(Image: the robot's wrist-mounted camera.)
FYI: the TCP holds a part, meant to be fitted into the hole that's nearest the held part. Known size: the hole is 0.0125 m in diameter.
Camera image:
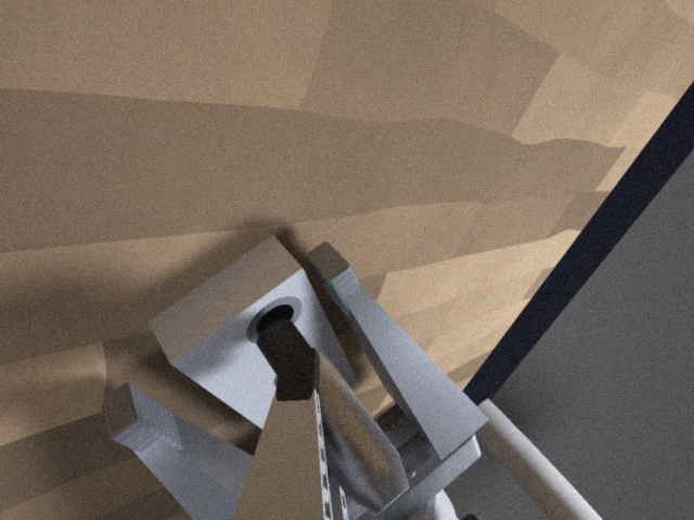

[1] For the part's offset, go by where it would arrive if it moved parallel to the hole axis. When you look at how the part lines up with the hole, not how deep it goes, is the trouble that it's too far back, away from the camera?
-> No
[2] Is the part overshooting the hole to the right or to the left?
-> left
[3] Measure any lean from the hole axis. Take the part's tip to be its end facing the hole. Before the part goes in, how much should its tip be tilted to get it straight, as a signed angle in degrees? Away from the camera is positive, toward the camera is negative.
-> +5.4°
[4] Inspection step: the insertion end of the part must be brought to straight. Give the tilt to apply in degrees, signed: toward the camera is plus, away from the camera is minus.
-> -5.4°
